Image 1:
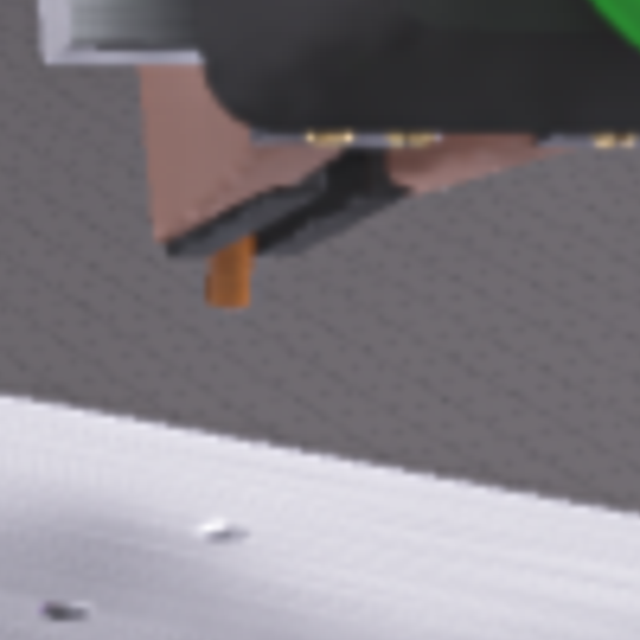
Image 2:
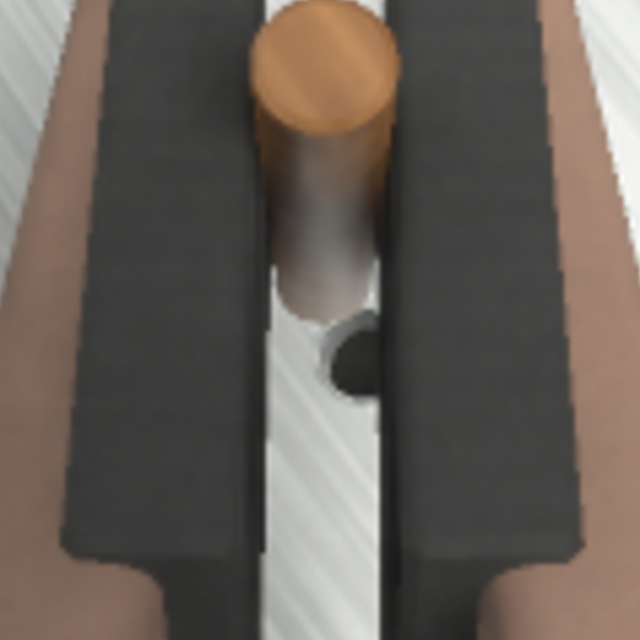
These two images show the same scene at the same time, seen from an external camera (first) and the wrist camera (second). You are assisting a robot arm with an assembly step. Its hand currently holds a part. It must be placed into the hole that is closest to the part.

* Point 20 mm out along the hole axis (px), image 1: (224,348)
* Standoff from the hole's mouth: 24.7 mm
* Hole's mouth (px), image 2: (365,353)
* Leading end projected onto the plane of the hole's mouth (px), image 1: (225,531)
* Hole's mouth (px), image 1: (224,531)
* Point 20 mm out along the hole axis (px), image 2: (330,295)
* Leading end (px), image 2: (323,278)
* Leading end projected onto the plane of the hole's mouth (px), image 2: (368,352)
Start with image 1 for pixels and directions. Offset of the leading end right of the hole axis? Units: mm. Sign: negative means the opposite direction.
0.1
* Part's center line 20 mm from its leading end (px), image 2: (324,188)
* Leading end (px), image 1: (225,304)
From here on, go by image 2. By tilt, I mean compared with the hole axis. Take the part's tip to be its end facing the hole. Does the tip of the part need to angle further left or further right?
Further right
